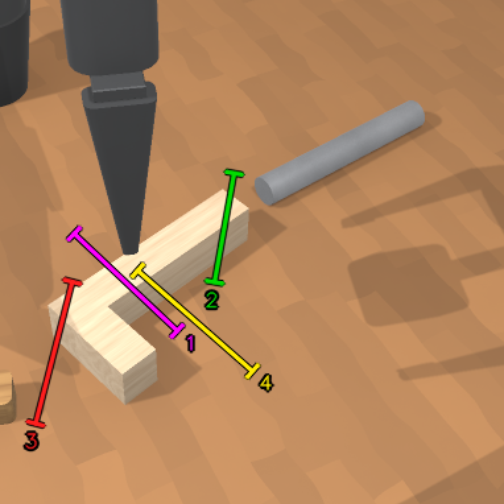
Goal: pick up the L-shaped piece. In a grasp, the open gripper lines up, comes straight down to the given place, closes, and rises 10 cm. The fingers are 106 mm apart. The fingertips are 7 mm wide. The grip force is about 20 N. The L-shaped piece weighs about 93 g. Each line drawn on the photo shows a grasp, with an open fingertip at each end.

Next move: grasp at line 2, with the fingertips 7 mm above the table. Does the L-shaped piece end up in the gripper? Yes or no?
No
